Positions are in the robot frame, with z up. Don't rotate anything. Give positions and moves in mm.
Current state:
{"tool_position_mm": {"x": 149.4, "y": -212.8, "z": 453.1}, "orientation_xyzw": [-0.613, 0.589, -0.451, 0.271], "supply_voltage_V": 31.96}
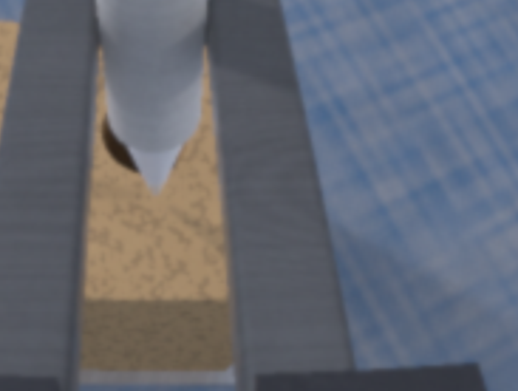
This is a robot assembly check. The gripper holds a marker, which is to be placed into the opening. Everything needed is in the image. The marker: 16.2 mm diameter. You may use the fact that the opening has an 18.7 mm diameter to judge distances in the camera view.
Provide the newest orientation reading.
[-0.613, 0.589, -0.451, 0.271]
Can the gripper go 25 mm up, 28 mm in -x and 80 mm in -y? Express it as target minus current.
{"x": -28.0, "y": -80.0, "z": 25.0}
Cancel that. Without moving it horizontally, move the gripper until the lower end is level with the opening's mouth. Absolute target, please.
{"x": 149.4, "y": -212.8, "z": 450.6}
